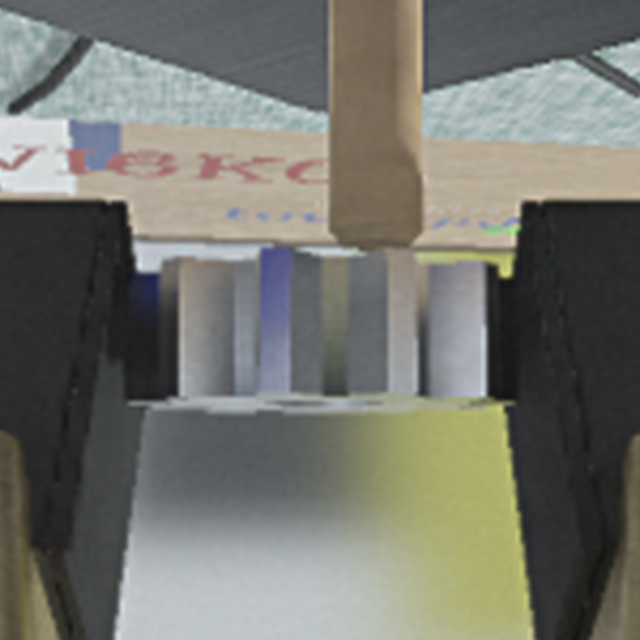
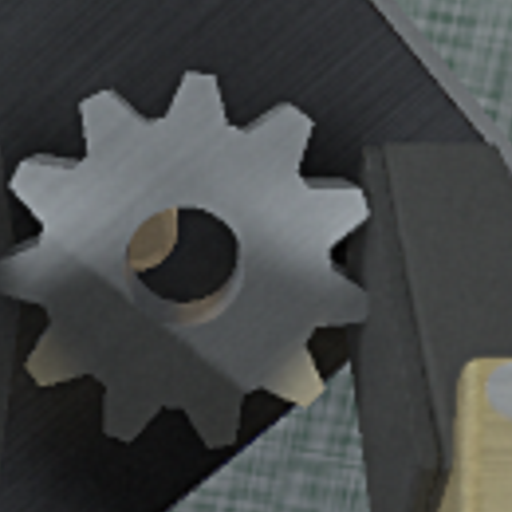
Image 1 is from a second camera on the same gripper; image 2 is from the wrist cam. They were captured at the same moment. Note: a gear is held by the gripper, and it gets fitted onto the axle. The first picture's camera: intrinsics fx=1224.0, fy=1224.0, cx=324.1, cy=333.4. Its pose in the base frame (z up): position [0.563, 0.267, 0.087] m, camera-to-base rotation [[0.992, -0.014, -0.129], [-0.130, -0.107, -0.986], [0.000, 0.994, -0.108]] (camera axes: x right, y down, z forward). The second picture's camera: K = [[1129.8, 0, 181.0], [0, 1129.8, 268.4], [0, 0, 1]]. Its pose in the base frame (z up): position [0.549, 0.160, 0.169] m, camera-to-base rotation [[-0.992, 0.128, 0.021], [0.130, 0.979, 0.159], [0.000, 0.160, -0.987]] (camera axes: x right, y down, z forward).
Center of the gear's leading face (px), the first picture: (321, 280)
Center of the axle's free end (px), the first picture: (376, 245)
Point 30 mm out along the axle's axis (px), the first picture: (378, 635)
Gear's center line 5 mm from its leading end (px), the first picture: (321, 345)
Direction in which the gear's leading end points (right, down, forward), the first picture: [0.00, -0.99, 0.11]
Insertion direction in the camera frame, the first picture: [0.00, -0.99, 0.11]
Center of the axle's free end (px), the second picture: (135, 230)
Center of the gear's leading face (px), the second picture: (184, 249)
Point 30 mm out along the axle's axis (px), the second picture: (115, 291)
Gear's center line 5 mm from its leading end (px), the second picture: (184, 257)
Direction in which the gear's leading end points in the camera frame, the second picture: [0.00, -0.16, 0.99]
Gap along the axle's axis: 3 mm
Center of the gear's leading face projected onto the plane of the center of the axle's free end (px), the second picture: (183, 244)
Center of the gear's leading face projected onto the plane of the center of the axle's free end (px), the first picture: (321, 242)

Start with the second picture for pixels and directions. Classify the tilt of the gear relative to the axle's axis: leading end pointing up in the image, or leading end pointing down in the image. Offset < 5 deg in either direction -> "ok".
ok

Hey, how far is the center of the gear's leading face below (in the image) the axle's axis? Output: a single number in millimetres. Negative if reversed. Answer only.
1

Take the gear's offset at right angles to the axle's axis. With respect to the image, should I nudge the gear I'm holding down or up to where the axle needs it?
up

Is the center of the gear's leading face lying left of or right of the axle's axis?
Right

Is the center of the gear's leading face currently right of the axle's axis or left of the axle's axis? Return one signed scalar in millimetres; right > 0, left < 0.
4
